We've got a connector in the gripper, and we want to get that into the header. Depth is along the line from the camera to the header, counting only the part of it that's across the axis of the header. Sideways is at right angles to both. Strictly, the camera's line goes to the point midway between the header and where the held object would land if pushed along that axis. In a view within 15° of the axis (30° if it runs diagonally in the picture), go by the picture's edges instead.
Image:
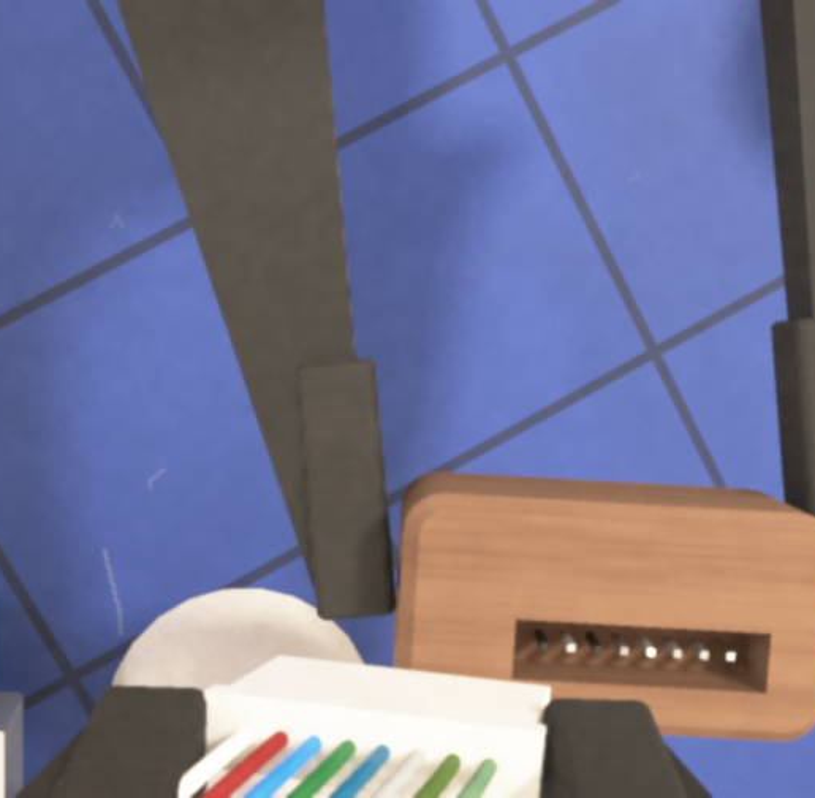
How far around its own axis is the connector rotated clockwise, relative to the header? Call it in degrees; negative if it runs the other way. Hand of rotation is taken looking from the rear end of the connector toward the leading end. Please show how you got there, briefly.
Across its leading end, its midline runs from (279, 683) to (548, 716)
Matched to the header, that would run from (279, 683) to (548, 717)
So it's rolled about 0°
Answer: 0
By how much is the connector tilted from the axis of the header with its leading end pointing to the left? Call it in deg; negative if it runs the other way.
-10
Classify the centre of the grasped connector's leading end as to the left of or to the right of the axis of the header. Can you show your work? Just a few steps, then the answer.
Leading end at (409, 699), header at (641, 656)
Gap along the axis ≈ 10.3 mm
Pushed straight in, it lands at (407, 661)
Its miss has a component of 219.2 px to the left
Scale that way ≈ 10.81 px/mm
Offset = 219.2 / 10.81 = 20.3 mm
Answer: left
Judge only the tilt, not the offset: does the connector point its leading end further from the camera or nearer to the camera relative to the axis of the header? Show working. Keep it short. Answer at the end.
Leading end at (409, 699)
10 mm back along its center line: (382, 730)
If it were straight, that would be at (412, 745)
The difference has a component of 23.2 px nearer to the camera
At about 13.09 px/mm, that's 23.2 / 13.09 = 1.8 mm
Its rear end leans asin(1.8 / 10) = 10° that way, so its leading end points further from the camera
Answer: further
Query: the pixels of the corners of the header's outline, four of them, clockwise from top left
(515, 619), (771, 633), (766, 693), (511, 679)
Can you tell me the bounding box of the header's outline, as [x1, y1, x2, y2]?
[511, 619, 771, 693]
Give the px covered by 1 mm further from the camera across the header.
10.6
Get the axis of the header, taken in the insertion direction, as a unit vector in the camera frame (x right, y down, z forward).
[0.00, -0.08, 1.00]
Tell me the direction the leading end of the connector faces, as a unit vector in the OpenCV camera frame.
[0.23, 0.03, 0.97]
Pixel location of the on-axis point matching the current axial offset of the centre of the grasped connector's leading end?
(669, 694)
